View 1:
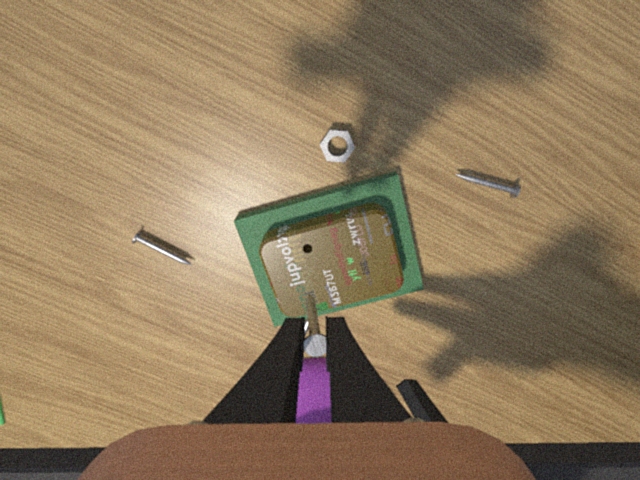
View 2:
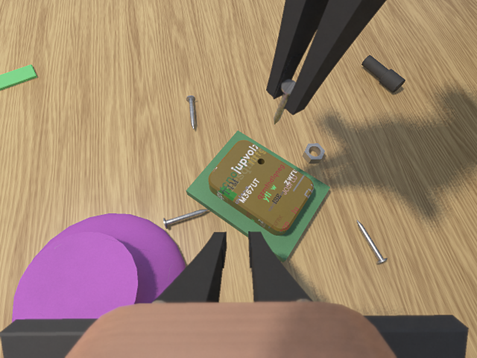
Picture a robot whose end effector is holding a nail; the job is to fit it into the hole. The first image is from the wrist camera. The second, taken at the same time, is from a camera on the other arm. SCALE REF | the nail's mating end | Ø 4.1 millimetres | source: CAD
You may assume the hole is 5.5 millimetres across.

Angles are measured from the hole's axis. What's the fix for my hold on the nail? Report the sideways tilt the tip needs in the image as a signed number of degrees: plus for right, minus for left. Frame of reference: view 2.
4°
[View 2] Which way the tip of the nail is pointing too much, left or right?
It points too much to the left.
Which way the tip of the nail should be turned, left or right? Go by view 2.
It should be turned to the right.
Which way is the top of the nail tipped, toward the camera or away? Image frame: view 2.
toward
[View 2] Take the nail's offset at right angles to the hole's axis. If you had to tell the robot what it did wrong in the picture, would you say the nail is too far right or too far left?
I'd say it's too far right.
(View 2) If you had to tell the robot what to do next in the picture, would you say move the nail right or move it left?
I'd say move it left.
